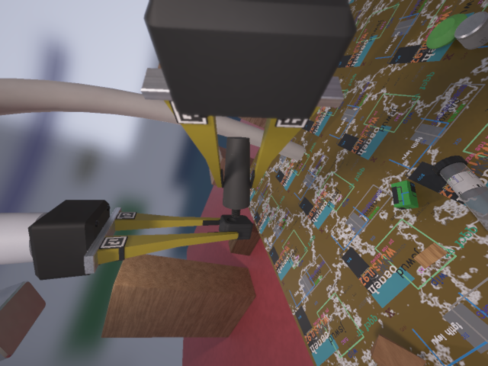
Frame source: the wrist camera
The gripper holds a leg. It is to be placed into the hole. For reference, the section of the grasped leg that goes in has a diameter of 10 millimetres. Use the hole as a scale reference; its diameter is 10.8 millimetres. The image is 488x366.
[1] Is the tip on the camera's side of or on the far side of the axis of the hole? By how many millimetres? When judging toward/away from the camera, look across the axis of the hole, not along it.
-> Unclear from this view: probably between 4.0 mm to the camera's side and 8.0 mm to the far side. A closer look or another angle would help.
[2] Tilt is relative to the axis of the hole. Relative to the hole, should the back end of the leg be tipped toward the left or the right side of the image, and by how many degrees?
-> Toward the right side, 8 degrees
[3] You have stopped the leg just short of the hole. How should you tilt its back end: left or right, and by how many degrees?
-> Right, 8°
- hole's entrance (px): [231, 220]
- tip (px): [235, 215]
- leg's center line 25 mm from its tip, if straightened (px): [239, 193]
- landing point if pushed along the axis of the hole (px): [234, 220]
